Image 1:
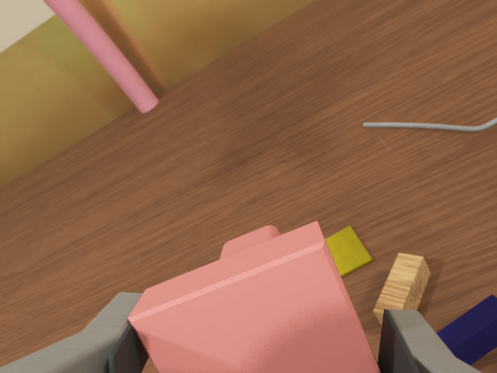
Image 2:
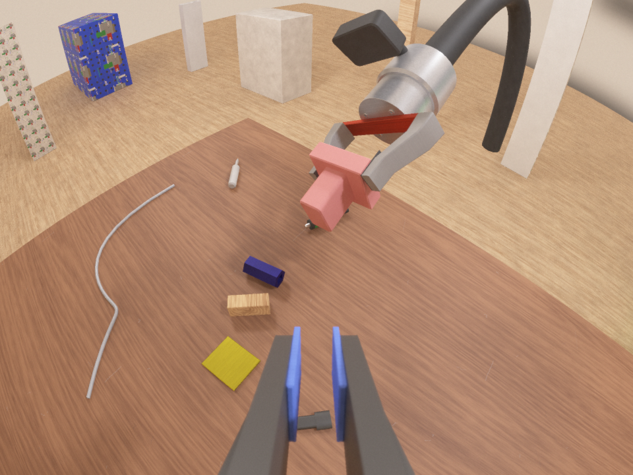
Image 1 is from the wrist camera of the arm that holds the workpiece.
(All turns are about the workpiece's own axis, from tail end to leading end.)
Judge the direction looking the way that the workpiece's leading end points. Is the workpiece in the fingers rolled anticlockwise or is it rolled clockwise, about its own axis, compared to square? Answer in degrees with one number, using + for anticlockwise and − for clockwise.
25.9

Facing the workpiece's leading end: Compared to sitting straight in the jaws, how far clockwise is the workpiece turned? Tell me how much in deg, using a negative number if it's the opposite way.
25.9
